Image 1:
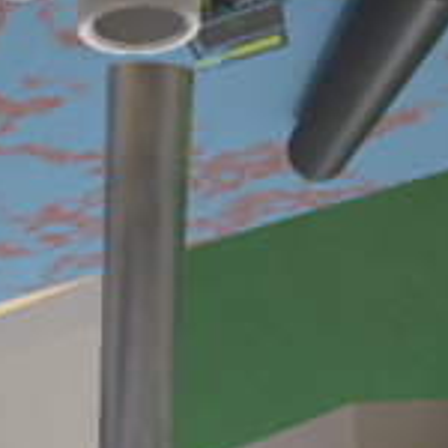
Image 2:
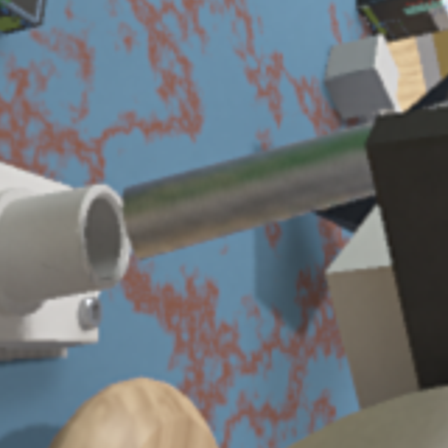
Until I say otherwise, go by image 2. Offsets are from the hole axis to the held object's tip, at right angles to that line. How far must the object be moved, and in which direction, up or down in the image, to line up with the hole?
1.4 mm down

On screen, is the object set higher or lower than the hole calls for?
higher

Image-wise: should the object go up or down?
Down

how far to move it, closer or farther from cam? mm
farther, 0.9 mm

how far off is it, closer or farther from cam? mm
closer, 0.9 mm

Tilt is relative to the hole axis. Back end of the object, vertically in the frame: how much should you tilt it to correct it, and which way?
6°, down

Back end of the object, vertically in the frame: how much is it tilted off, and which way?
6°, up

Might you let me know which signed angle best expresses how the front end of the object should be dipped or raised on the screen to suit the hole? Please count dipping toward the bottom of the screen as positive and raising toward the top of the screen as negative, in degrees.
-6°

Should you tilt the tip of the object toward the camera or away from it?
away
